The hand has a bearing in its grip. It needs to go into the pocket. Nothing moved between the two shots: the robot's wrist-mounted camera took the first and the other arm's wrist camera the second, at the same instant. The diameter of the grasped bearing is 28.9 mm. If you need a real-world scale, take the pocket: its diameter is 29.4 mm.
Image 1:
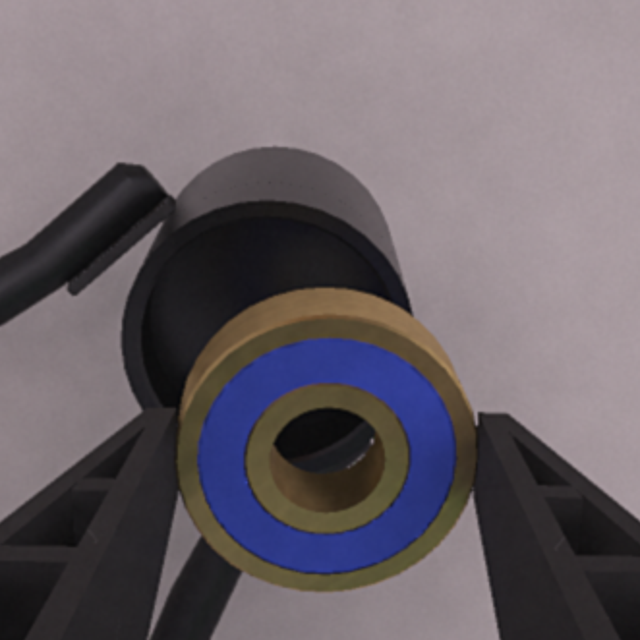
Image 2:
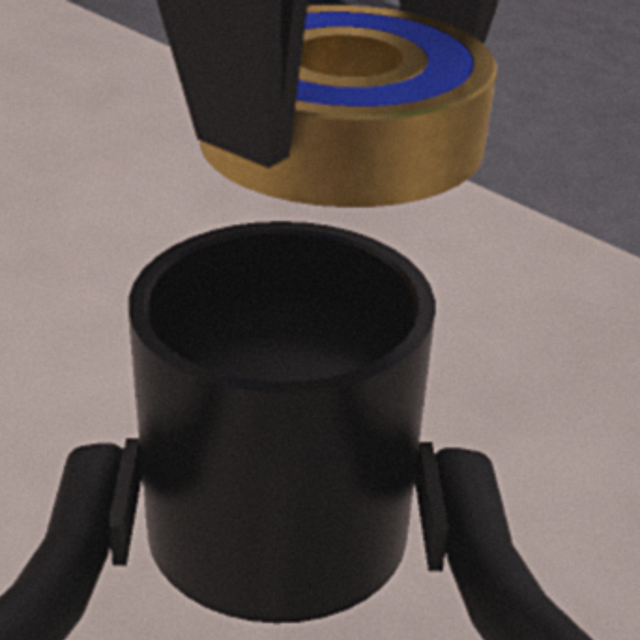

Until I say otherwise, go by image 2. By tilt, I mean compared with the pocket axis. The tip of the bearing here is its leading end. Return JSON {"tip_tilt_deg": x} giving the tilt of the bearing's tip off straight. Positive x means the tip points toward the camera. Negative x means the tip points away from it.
{"tip_tilt_deg": 2}

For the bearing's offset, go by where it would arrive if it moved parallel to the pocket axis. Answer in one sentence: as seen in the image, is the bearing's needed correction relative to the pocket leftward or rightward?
Its needed correction is leftward.

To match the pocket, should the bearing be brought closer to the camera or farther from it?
Closer
